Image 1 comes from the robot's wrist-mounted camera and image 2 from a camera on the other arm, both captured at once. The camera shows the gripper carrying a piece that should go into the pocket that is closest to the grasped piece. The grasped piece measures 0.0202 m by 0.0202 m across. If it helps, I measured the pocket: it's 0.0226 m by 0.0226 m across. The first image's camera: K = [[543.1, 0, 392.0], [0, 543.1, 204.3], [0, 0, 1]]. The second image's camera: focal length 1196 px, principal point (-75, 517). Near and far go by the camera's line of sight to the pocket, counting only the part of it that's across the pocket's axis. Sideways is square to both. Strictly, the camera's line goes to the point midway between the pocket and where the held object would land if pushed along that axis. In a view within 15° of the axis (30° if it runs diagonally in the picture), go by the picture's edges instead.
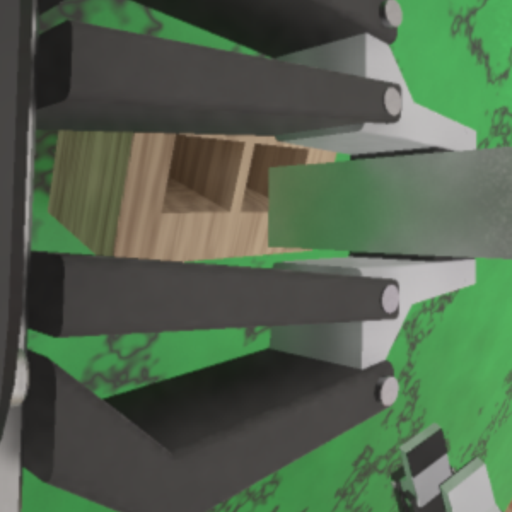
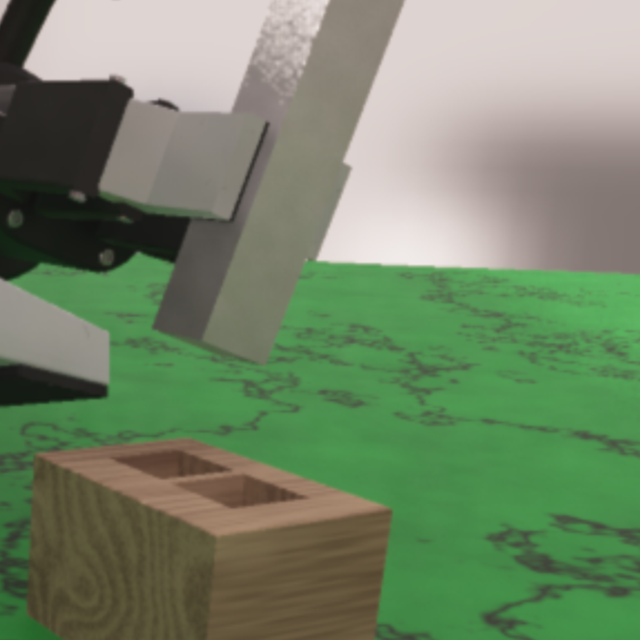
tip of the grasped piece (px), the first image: (298, 208)
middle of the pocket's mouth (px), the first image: (205, 176)
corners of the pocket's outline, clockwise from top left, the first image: (175, 134), (245, 141), (230, 212), (161, 213)
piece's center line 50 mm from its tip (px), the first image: (459, 205)
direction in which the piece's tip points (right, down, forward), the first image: [-0.79, 0.01, 0.61]
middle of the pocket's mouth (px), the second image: (170, 464)
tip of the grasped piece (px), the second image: (207, 347)
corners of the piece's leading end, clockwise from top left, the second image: (151, 329), (201, 340), (265, 366), (212, 353)
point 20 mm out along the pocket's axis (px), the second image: (177, 386)
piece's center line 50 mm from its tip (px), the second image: (283, 143)
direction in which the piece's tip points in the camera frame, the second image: [-0.33, 0.94, 0.14]
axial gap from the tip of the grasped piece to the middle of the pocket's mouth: 31.0 mm
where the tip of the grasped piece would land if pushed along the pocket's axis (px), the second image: (196, 472)
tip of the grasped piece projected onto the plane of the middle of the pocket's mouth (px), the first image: (232, 174)
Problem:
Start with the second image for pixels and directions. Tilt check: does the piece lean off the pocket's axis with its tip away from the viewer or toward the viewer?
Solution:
toward
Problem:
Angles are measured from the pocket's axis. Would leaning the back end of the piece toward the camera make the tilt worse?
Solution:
No
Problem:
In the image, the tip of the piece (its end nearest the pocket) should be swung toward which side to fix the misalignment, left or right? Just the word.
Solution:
right
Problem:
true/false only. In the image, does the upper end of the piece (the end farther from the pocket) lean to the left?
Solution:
false
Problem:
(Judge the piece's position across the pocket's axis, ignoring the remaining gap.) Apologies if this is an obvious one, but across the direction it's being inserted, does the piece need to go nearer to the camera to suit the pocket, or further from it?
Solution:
further
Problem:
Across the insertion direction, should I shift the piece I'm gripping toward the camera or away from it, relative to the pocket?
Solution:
I should shift it away from the camera.
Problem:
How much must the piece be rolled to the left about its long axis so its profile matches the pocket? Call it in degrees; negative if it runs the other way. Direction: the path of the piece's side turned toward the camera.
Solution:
-2
